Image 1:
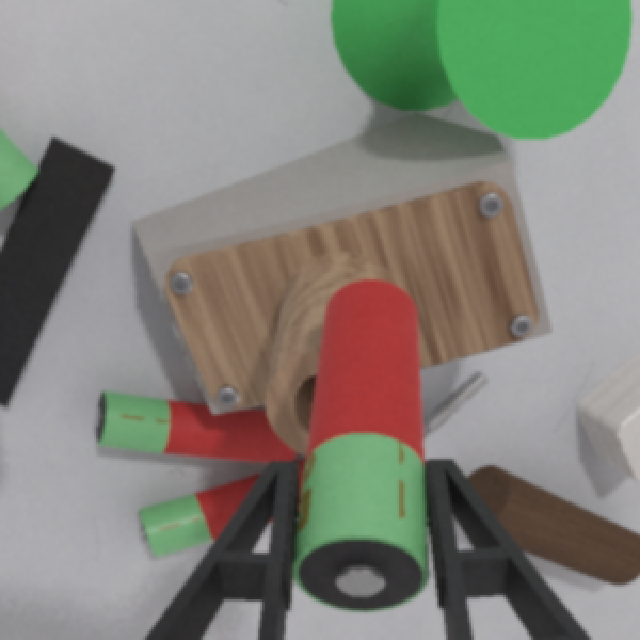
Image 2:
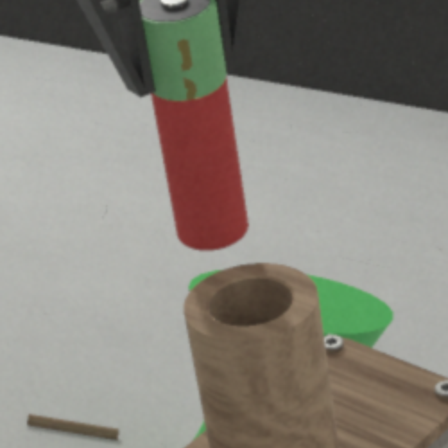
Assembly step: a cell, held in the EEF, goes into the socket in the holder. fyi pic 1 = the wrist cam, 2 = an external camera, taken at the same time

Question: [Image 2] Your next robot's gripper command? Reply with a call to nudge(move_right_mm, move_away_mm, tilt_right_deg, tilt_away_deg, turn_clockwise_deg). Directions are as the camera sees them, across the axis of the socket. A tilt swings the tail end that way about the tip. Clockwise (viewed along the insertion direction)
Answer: nudge(6.1, -26.1, 0, 6, 0)
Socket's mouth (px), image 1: (340, 407)
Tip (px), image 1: (371, 317)
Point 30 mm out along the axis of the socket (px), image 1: (338, 496)
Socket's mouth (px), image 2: (250, 300)
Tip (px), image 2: (212, 229)
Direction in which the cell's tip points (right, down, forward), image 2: [0.18, 0.81, 0.56]
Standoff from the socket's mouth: 5.3 mm
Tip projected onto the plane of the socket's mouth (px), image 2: (215, 247)
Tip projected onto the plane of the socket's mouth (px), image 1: (370, 304)
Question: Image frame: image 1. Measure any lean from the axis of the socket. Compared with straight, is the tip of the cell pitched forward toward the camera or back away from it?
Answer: The tip is pitched forward toward the camera.
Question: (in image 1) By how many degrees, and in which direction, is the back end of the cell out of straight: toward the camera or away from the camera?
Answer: 5°, away from the camera
